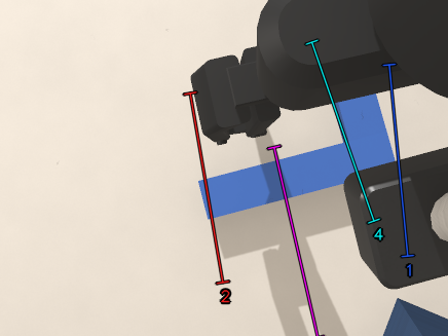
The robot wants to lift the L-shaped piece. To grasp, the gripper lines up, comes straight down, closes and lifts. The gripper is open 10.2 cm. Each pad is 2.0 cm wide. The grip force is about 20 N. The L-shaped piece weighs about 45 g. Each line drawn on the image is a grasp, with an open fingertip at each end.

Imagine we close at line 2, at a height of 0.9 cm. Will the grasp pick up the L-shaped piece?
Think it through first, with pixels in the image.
Open fingertips: (190, 93) and (222, 282)
Way in: clear.
The fingers overlap it by 0.8 cm from their tips.
Width at the pads: 2.0 cm
Once gripped, the pads press on it head-on.
Weight: about 45 g
Center of mass: (313, 152), 5.9 cm horizontally from the middle of where it's gripped
The pads can hold that.
Answer: Yes
